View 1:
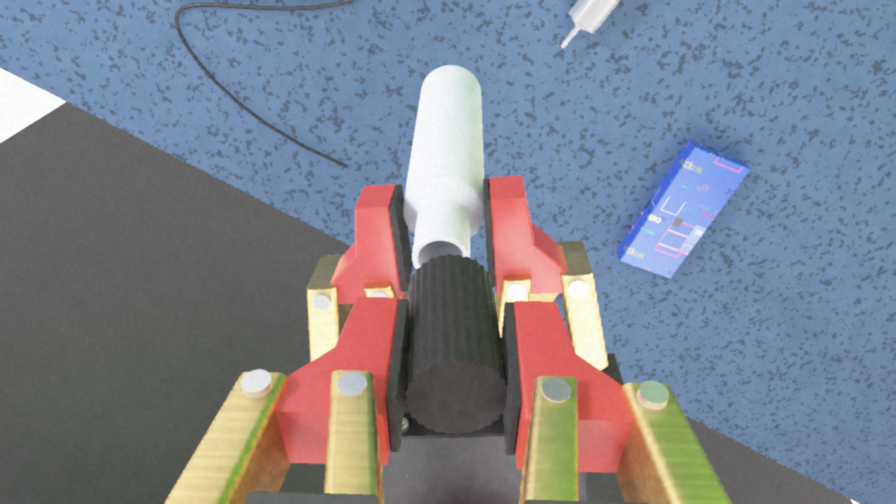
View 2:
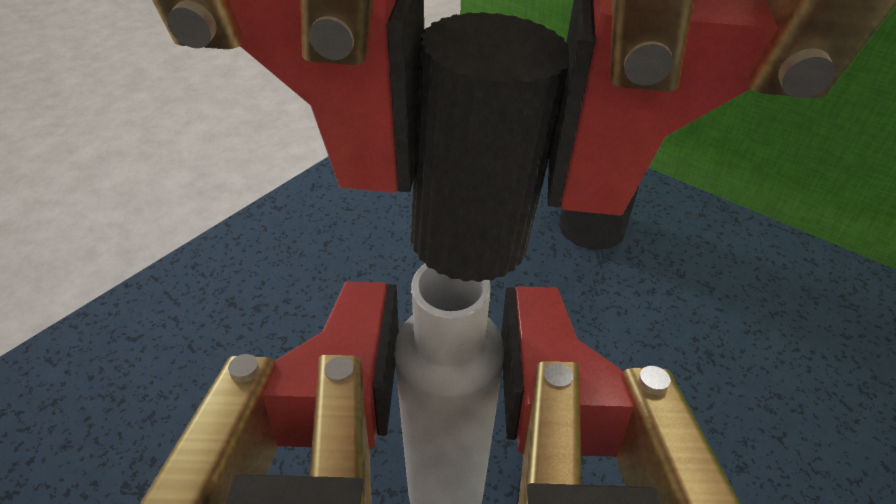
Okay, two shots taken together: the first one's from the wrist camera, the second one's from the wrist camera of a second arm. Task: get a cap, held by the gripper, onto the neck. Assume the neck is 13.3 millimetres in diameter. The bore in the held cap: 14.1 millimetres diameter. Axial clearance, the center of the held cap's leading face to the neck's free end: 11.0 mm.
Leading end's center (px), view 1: [450, 289]
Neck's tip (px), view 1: [441, 259]
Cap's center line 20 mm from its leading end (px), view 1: [454, 352]
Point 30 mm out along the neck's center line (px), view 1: [435, 357]
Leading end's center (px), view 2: [468, 239]
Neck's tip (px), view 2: [451, 284]
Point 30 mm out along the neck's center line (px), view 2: [454, 141]
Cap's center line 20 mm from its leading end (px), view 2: [485, 127]
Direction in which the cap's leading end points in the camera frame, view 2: [-0.08, 0.72, 0.69]
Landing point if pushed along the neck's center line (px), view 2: [466, 283]
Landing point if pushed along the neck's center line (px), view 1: [452, 257]
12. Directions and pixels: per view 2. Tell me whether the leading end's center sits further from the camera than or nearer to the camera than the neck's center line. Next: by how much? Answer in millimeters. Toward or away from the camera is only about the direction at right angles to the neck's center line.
0.4 mm further
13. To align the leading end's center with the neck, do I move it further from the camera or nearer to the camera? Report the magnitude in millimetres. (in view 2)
0.4 mm nearer
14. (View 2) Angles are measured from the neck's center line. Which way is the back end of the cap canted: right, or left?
It's canted right.
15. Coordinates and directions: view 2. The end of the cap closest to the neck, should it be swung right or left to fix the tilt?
It should be swung right.
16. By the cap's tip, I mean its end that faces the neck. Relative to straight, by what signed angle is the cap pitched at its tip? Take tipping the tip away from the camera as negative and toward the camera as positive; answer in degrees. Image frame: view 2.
+4°
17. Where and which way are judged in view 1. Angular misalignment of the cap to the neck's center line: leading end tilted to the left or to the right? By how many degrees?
3° left
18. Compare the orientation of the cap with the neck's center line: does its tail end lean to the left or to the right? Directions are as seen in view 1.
Right
